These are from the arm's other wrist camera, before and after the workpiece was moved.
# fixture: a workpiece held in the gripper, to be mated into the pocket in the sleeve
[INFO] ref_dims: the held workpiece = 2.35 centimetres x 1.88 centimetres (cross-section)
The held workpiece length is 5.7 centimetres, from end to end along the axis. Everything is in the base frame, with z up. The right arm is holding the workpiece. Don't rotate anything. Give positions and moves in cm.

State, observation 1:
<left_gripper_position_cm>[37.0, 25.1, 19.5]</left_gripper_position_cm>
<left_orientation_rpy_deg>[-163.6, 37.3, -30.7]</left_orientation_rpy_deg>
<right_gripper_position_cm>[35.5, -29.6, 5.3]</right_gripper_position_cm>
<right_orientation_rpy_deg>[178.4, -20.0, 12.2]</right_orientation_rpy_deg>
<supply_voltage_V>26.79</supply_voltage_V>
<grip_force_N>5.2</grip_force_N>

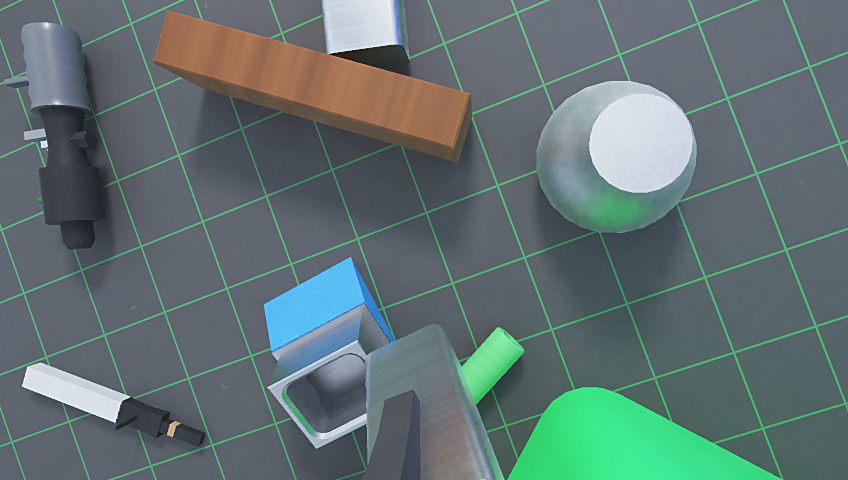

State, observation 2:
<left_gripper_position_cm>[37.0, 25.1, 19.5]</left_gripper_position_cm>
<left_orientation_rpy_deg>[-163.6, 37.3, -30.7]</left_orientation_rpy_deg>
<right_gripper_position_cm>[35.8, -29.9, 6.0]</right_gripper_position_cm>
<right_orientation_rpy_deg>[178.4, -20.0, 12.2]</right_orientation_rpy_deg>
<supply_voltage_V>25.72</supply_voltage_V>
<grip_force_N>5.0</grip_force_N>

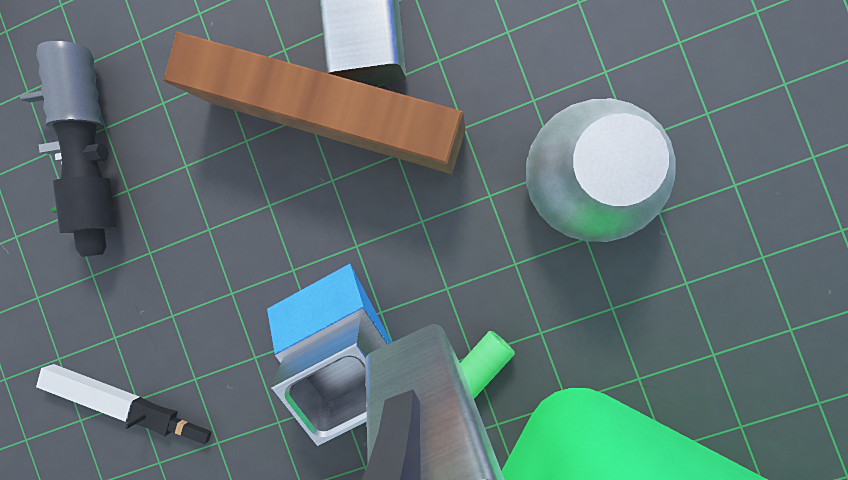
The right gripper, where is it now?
[35.8, -29.9, 6.0]
